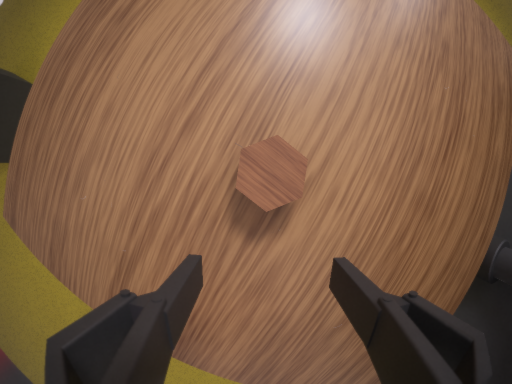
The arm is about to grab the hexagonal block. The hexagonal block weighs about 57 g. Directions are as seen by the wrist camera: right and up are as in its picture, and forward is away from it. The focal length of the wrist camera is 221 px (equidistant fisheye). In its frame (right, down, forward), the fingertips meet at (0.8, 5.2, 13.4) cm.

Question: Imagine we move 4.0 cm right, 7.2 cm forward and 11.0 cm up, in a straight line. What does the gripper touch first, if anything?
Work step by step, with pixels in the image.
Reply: Path of the gripper's tip: (267, 274) to (305, 132)
Height above the table: 9.2 cm to 1.1 cm
After 10.1 cm, a finger hits the hexagonal block at (249, 169).
Answer: The hexagonal block

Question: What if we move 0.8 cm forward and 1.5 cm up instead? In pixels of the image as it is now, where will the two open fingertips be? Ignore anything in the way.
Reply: (204, 246) and (329, 249)

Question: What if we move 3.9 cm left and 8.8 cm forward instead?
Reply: (185, 240) and (266, 244)

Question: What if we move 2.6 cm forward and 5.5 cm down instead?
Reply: (214, 320) and (314, 321)

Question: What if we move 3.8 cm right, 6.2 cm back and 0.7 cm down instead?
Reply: (265, 341) and (433, 314)

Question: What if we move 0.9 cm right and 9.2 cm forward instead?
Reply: (231, 240) and (311, 242)

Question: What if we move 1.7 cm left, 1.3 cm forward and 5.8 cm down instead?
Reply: (191, 330) and (298, 334)

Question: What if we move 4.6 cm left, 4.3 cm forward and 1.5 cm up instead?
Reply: (162, 233) and (260, 239)

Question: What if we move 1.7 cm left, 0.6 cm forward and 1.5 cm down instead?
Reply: (182, 286) and (303, 291)
